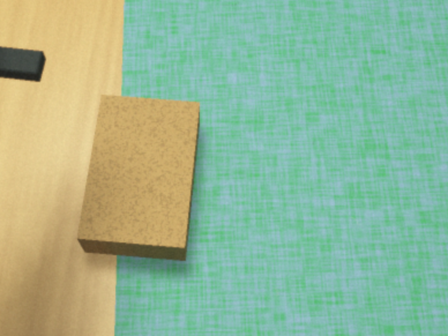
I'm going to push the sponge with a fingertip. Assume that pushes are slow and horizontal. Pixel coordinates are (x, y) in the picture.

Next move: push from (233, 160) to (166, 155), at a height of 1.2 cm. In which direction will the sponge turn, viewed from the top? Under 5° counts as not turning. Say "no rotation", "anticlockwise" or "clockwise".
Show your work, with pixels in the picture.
In the picture, it goes mostly left.
The center of mass is at (142, 176).
The push's line passes above the center of mass.
Pushing left, above the center of mass, turns it counterclockwise.
Answer: anticlockwise
